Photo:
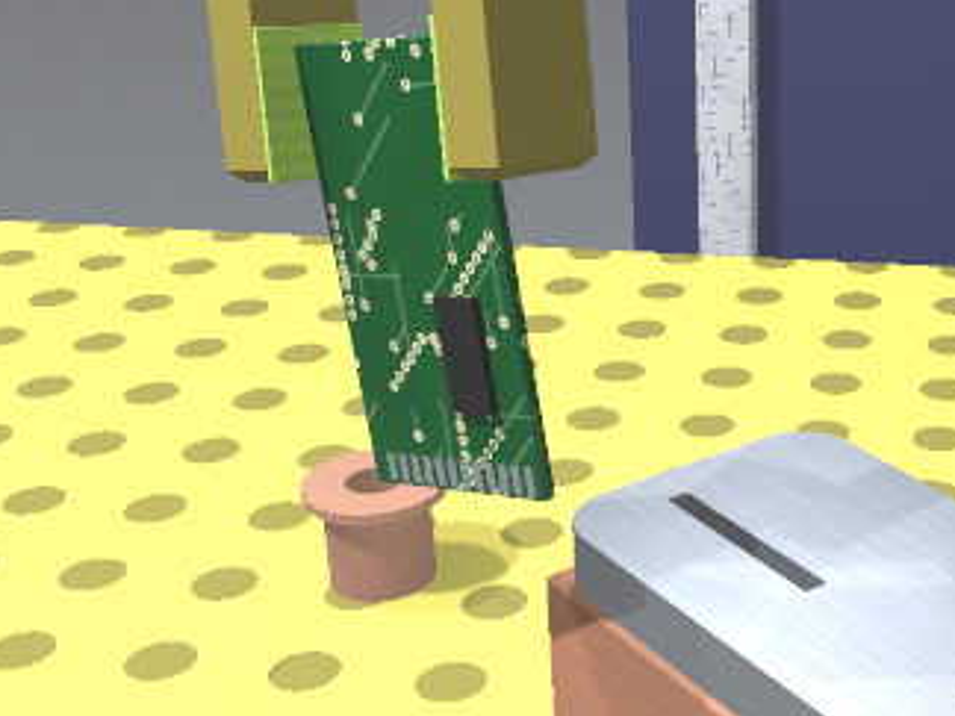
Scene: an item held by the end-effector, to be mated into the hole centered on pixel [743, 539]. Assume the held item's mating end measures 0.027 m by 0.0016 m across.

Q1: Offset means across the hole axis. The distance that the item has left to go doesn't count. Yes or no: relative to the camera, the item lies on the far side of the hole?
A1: No
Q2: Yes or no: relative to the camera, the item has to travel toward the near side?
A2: No
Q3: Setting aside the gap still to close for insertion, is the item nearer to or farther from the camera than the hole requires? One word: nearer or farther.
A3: nearer
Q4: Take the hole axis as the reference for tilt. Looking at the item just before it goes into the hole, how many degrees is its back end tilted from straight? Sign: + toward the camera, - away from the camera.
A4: -9.0°
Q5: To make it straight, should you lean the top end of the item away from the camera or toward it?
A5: toward
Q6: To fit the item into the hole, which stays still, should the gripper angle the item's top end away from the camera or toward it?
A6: Angle the top end 9.0 degrees toward the camera.
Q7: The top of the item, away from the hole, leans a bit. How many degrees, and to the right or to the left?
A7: 6.6° to the left
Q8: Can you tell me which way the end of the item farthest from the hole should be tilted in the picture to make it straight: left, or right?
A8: Right
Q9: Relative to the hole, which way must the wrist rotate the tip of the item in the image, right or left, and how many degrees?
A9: Left, 6.6 degrees
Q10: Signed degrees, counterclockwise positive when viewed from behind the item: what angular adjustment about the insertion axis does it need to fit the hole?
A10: -18.1
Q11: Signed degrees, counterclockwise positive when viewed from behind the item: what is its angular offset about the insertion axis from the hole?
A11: +18.1
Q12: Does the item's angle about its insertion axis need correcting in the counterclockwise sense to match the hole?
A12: No.
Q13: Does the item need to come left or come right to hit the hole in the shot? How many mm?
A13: Right, 32.6 mm
